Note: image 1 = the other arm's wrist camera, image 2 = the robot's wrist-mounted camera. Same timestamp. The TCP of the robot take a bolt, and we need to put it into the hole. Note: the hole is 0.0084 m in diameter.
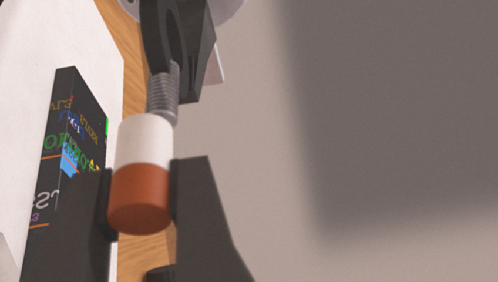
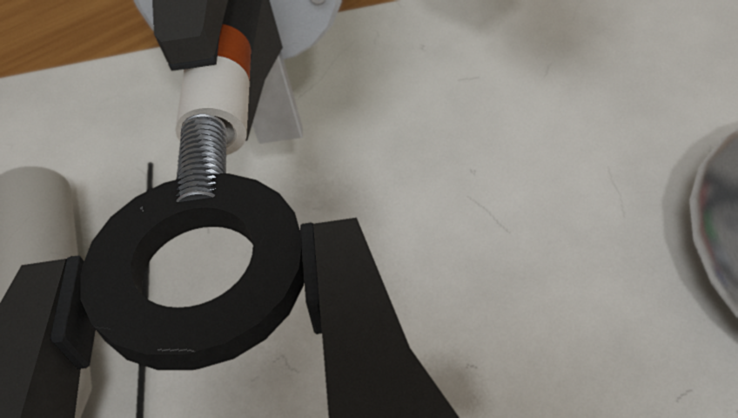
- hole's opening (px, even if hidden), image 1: (145, 132)
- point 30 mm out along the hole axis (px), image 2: (197, 273)
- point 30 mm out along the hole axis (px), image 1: (150, 52)
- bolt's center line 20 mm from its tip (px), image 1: (164, 64)
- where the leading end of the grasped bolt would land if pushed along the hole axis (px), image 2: (205, 119)
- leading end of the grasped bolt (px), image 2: (204, 129)
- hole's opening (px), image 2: (211, 133)
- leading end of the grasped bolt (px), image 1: (160, 122)
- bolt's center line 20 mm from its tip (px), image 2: (199, 216)
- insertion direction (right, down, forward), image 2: [-0.08, -0.79, 0.61]

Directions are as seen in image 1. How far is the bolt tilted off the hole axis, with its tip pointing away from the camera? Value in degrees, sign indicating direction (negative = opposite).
3.6

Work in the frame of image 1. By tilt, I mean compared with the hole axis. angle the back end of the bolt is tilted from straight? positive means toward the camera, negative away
+3.6°

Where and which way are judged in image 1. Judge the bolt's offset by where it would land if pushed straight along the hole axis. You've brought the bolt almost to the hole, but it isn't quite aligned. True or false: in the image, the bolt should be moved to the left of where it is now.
True

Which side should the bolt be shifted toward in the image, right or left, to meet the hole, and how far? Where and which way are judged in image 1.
Left, 3.4 mm

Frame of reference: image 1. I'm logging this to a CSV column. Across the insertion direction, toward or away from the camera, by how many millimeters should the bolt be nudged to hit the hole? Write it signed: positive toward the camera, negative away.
-1.0

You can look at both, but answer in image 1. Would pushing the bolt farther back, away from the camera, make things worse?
No

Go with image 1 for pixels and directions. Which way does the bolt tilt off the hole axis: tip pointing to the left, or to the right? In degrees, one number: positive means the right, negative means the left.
-1.5
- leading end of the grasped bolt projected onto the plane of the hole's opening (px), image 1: (160, 129)

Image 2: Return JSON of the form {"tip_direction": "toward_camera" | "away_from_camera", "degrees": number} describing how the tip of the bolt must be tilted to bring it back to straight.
{"tip_direction": "toward_camera", "degrees": 3.4}
